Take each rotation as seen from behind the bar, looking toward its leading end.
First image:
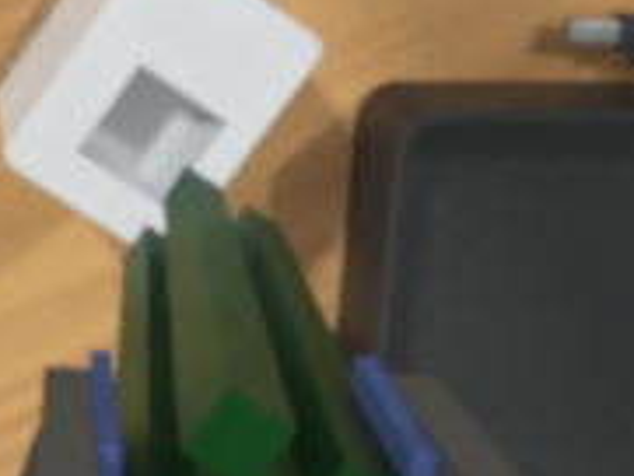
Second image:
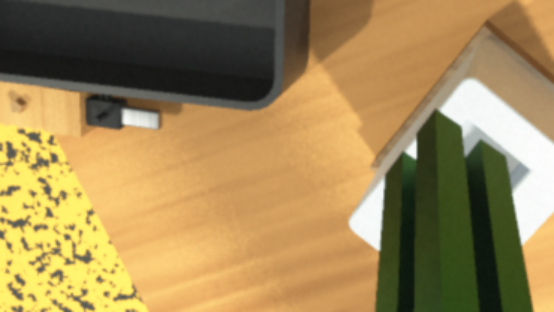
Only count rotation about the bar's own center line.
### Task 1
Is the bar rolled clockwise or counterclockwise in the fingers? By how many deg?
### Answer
clockwise, 32 degrees
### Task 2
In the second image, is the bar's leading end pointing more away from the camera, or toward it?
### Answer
away
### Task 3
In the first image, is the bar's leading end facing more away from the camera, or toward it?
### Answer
away
